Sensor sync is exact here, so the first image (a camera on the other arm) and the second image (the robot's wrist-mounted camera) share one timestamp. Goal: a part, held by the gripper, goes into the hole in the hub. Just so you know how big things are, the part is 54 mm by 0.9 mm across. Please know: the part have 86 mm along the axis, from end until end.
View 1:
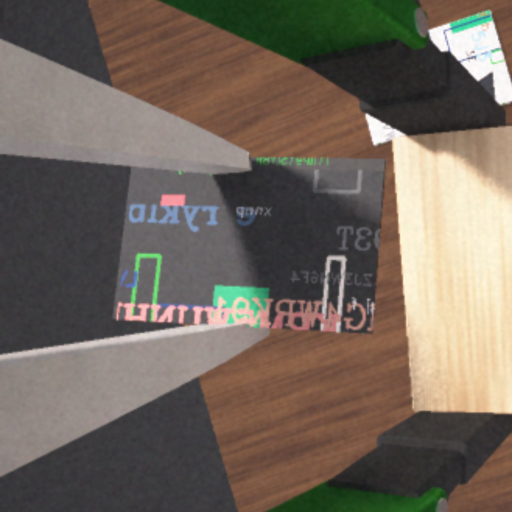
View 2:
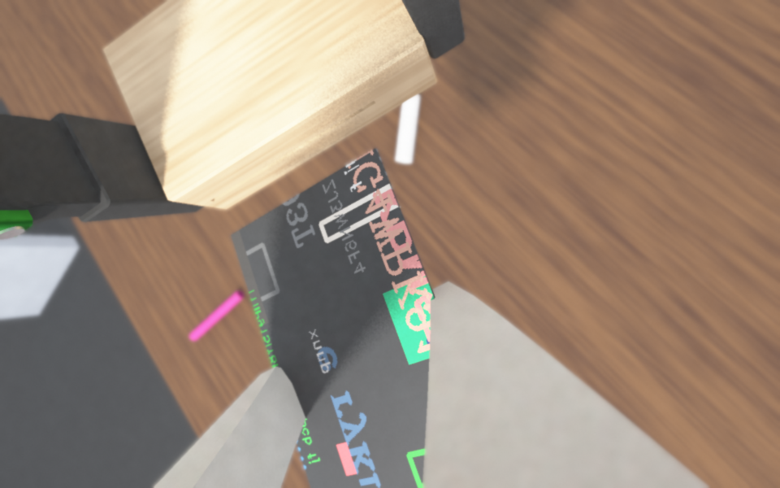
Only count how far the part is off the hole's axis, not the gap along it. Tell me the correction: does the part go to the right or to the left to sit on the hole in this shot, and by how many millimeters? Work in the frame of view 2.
To the right, 3.2 millimeters

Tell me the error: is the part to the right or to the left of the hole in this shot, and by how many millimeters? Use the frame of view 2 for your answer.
To the left, 3.2 millimeters

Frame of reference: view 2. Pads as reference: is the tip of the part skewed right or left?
right

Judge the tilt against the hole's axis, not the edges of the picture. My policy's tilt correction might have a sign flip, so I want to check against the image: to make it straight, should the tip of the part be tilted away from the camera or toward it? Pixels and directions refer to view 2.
The tip should be tilted toward the camera.

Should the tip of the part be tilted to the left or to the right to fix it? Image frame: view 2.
The tip should be tilted to the left.

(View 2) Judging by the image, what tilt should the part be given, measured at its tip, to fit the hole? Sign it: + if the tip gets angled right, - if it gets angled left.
-6°

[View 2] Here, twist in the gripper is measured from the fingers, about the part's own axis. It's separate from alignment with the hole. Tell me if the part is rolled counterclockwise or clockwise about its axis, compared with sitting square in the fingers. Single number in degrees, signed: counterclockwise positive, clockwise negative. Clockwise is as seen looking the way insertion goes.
13

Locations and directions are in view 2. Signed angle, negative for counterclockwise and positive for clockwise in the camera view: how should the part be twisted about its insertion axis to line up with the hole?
13°
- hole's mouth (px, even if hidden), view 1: (416, 253)
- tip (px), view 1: (379, 245)
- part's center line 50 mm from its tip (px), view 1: (226, 239)
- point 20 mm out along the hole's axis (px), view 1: (355, 256)
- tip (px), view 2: (296, 195)
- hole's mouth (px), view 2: (289, 153)
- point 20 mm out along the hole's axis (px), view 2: (320, 217)
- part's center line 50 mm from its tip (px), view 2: (358, 372)
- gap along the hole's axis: 11.5 mm
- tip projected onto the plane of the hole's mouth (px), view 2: (279, 158)
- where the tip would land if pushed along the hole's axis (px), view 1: (415, 243)
